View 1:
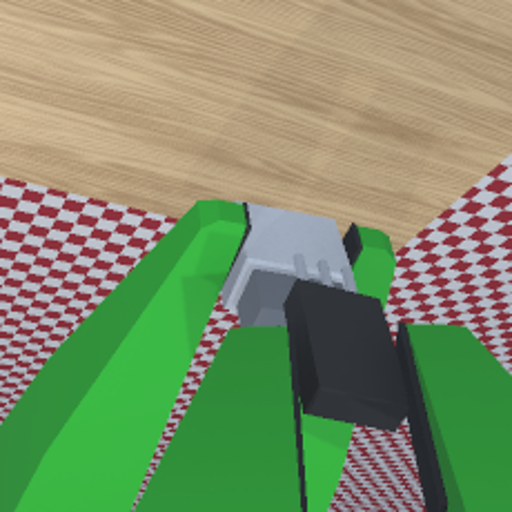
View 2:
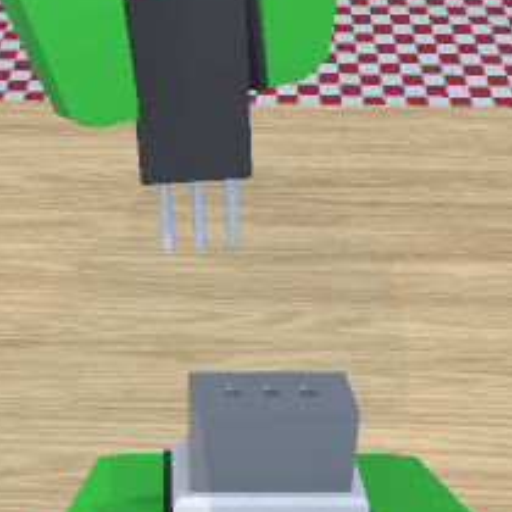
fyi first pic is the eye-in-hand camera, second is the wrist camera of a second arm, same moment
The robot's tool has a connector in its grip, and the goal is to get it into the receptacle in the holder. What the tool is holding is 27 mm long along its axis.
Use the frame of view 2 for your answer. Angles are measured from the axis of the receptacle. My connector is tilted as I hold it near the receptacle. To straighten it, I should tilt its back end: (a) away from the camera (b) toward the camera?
b
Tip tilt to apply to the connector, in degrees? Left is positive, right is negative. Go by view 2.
+5°
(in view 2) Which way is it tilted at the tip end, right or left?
right
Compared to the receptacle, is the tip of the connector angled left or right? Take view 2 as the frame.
Right.
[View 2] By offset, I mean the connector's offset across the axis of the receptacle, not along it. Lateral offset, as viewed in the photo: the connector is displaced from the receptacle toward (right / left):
Left
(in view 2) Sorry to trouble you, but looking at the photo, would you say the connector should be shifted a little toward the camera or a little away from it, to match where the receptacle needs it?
toward
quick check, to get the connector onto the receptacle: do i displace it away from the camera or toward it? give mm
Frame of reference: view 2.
toward the camera, 19 mm
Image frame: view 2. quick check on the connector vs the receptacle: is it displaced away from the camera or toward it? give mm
away from the camera, 19 mm
